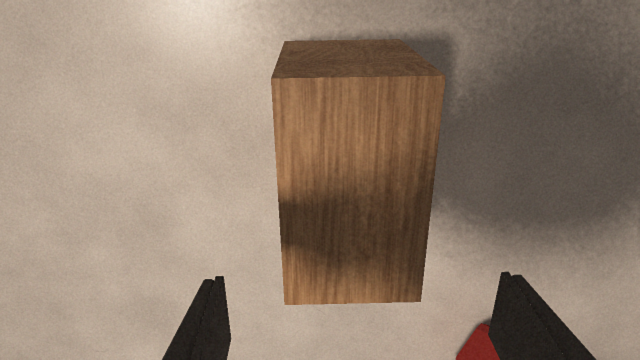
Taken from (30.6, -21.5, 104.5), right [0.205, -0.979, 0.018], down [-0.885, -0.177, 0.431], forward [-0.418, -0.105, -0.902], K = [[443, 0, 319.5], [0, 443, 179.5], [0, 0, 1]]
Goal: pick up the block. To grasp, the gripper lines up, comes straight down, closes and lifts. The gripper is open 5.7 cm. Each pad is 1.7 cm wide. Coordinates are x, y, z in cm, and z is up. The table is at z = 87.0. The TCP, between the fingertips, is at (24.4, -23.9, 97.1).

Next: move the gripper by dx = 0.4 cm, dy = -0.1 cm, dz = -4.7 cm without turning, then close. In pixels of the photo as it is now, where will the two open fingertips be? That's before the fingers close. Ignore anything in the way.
(259, 192) and (444, 190)

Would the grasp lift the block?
Yes.

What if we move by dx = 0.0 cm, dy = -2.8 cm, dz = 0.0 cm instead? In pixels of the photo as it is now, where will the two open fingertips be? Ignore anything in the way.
(356, 326) and (613, 322)

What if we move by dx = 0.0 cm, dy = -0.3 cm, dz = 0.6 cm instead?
(238, 328) and (517, 324)

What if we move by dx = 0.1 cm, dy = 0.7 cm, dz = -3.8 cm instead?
(226, 210) and (423, 207)

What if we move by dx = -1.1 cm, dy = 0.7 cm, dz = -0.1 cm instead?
(190, 337) and (443, 333)

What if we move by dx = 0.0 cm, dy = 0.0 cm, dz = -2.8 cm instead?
(245, 235) and (455, 232)
